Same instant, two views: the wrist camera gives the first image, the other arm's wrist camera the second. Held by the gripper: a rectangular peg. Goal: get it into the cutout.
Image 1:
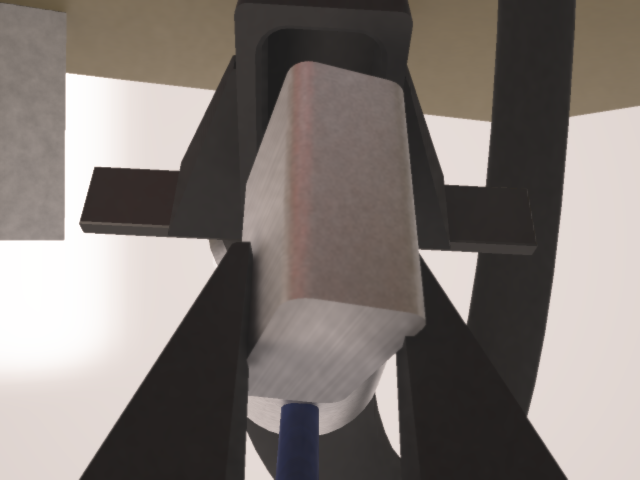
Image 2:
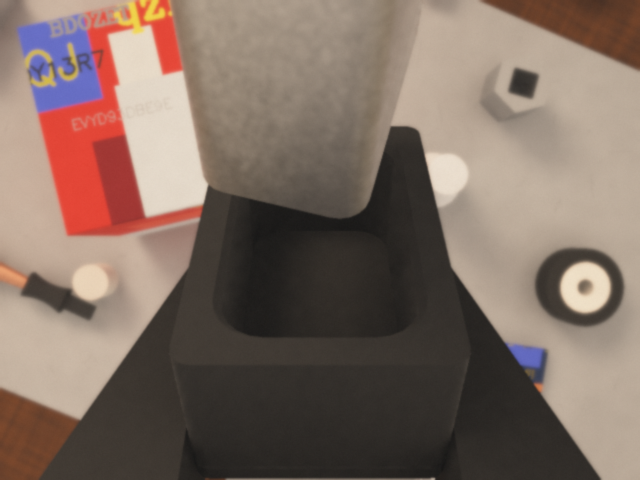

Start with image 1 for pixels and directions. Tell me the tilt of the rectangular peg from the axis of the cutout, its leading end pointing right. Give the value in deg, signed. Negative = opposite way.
-1.2
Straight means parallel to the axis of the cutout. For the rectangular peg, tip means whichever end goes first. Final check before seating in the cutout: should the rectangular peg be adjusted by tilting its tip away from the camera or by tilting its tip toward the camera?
It should be adjusted by tilting its tip 16.0° away from the camera.
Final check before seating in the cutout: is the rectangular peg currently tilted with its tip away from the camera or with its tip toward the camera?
It is tilted with its tip 16.0° toward the camera.
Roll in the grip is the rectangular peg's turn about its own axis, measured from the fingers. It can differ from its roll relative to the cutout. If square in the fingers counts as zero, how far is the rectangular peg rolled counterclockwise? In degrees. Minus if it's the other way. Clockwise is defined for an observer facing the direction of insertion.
-18.2
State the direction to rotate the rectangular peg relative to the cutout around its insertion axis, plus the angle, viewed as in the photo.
counterclockwise, 15.0°
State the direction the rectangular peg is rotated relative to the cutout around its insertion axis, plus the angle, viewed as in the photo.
clockwise, 15.0°
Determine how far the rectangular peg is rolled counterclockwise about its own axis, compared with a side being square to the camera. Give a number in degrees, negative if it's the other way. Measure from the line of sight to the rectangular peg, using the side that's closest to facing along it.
-17.6
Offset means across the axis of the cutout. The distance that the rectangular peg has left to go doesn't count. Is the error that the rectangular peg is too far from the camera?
No
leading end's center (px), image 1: (317, 145)
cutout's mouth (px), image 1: (317, 128)
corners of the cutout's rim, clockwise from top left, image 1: (260, 29), (385, 36), (363, 208), (261, 203)
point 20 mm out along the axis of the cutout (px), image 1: (315, 185)
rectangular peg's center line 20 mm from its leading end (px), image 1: (317, 237)
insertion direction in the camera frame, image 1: [0.01, -0.66, 0.75]
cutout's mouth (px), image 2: (320, 218)
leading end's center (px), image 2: (319, 92)
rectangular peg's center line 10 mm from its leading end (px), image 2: (322, 27)
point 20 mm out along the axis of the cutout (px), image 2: (320, 84)
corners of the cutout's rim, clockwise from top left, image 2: (247, 140), (392, 140), (424, 331), (215, 331)
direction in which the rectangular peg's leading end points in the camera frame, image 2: [-0.03, 0.56, 0.83]
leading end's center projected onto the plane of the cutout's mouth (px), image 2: (319, 193)
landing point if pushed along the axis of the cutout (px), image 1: (318, 102)
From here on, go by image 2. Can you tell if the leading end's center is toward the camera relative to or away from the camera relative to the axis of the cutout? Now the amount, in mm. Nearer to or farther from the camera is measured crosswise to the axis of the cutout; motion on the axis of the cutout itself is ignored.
away, 6.0 mm
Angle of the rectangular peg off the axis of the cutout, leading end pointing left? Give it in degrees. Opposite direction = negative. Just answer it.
1.6
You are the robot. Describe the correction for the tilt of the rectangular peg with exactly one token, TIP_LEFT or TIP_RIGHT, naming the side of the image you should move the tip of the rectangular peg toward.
TIP_RIGHT
